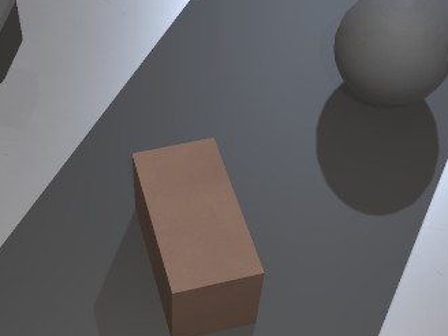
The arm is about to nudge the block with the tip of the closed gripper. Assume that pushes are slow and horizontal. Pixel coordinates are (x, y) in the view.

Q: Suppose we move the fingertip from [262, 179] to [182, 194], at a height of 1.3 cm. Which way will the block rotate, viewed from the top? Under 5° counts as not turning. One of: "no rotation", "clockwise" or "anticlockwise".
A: anticlockwise
